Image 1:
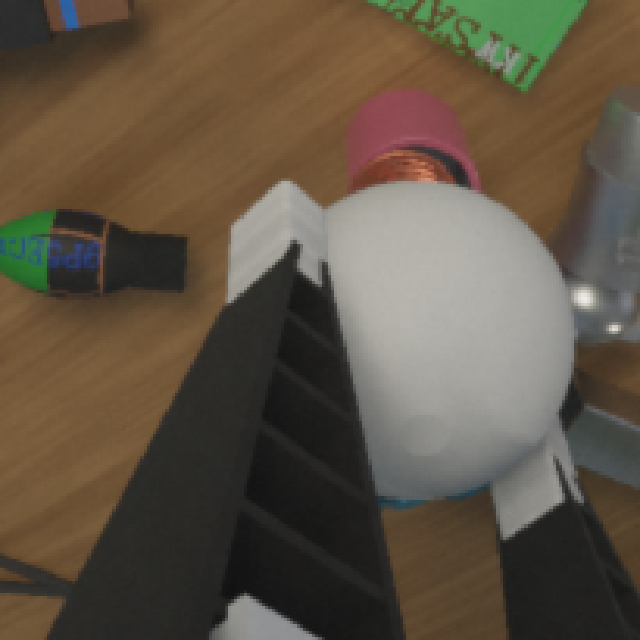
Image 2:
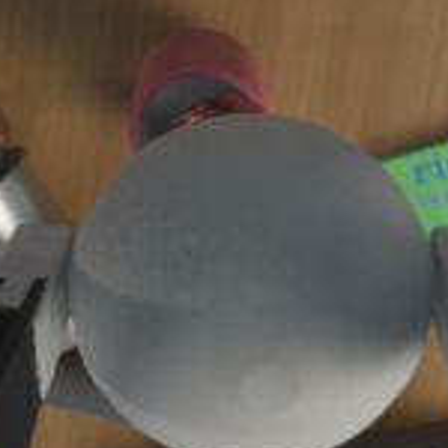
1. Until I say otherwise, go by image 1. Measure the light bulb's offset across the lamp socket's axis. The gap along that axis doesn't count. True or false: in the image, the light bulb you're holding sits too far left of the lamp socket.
True
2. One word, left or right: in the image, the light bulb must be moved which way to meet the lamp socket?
right
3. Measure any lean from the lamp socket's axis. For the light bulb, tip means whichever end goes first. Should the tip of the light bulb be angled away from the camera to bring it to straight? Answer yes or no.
no
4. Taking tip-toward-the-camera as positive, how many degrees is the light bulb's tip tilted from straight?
-2 degrees
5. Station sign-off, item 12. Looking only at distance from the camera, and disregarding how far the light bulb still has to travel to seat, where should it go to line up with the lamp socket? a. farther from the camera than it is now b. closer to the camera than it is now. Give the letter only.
a
